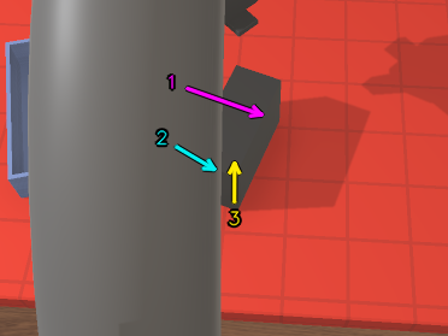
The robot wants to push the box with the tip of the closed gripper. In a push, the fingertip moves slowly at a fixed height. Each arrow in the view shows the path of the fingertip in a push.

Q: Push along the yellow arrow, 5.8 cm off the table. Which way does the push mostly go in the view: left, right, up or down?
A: up

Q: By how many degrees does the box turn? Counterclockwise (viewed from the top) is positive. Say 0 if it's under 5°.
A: 0
